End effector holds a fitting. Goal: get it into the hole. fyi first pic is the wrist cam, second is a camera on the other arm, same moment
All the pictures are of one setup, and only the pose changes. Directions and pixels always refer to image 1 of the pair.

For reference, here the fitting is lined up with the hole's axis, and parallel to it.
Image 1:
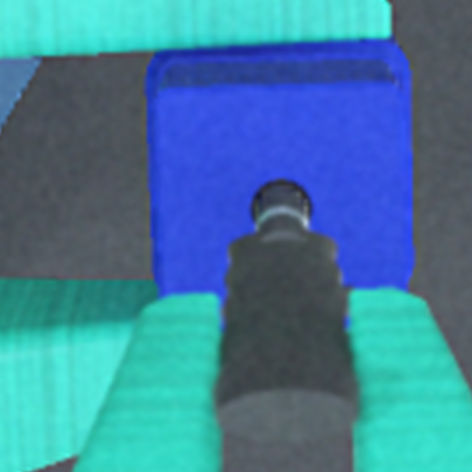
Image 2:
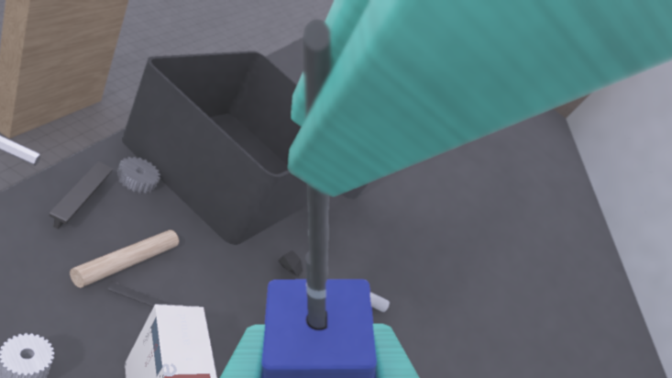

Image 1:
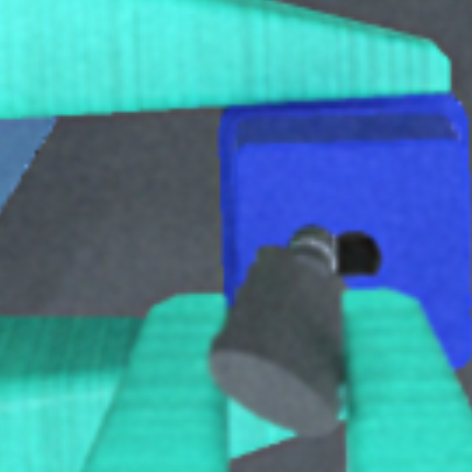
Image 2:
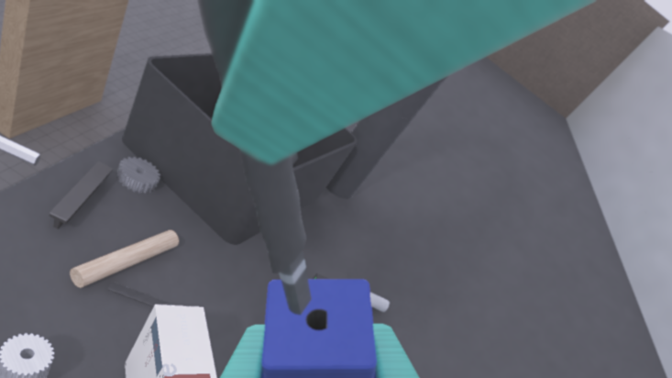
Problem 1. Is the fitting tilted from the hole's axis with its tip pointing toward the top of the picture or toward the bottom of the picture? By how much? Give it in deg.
5° down
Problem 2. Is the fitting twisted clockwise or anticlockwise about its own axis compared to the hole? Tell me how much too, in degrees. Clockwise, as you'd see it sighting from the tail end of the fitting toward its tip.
31° clockwise
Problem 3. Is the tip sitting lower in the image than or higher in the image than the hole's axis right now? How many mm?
2.7 mm higher
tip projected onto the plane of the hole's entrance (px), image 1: (310, 224)

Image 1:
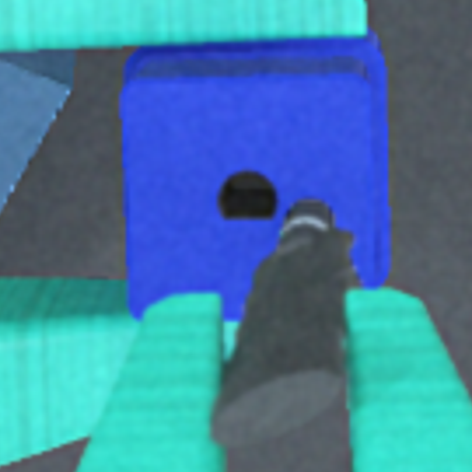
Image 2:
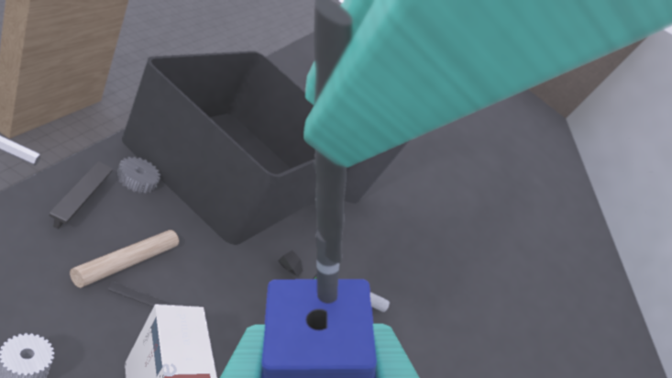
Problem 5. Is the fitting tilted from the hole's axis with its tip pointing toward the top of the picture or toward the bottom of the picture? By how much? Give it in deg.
0°
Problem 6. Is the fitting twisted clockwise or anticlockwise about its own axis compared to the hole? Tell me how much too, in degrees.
24° anticlockwise
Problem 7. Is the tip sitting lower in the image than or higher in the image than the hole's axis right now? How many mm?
1.5 mm lower
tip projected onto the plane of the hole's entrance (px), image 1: (310, 220)

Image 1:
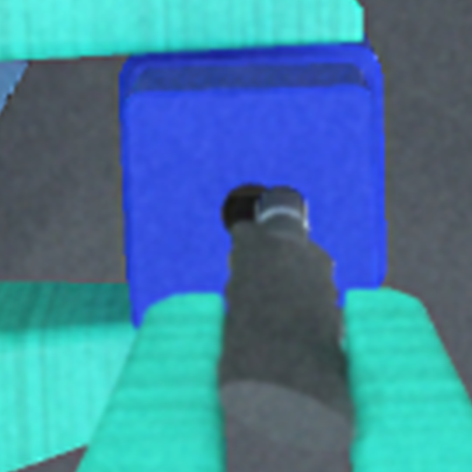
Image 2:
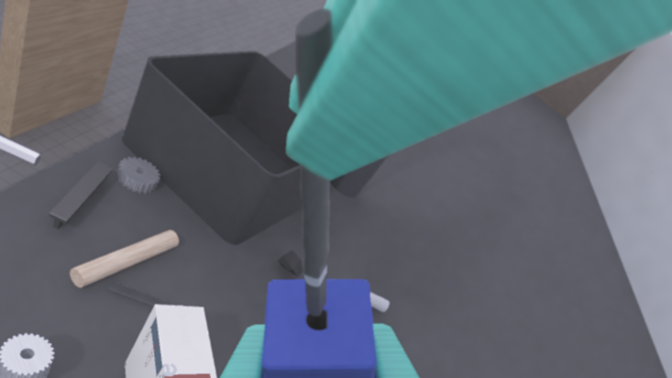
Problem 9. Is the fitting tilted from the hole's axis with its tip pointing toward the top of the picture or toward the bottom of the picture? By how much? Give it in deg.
0°
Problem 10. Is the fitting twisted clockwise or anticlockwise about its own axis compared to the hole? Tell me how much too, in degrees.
23° clockwise
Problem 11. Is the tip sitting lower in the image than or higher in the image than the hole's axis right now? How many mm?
0.4 mm higher
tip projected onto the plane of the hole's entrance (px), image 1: (281, 208)

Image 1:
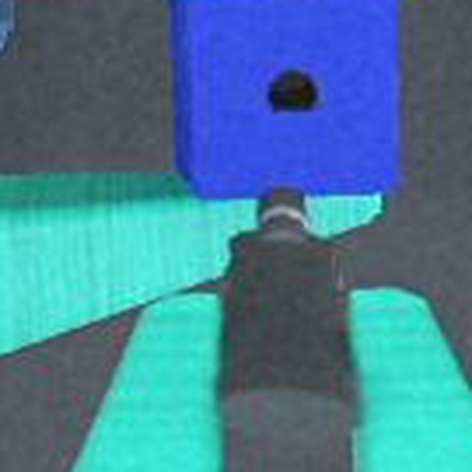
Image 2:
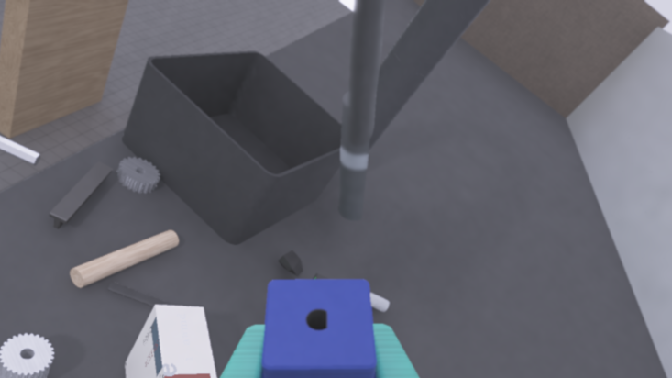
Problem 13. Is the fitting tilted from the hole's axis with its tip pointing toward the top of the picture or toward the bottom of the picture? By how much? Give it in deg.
0°
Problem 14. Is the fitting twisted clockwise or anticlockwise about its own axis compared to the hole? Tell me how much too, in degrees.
7° clockwise
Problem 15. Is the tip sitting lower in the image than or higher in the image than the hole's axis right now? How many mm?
4.5 mm lower
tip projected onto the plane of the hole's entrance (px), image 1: (264, 146)

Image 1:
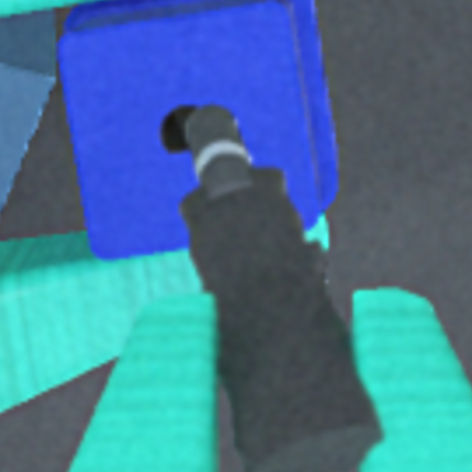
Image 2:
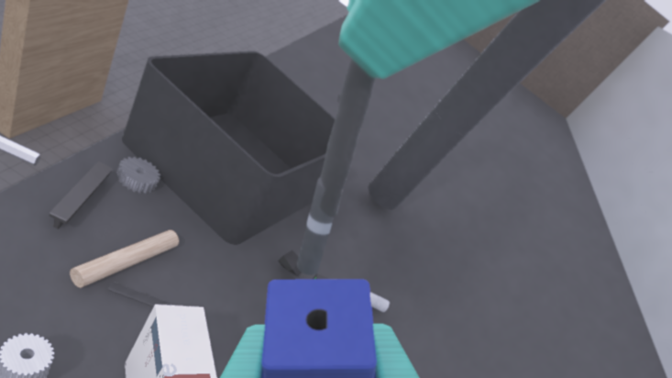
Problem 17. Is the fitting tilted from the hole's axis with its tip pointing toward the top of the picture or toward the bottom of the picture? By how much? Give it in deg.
11° up
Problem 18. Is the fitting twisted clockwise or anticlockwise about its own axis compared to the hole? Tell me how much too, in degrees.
10° anticlockwise
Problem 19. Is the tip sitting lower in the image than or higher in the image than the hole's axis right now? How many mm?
2.0 mm higher
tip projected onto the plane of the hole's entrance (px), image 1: (219, 108)
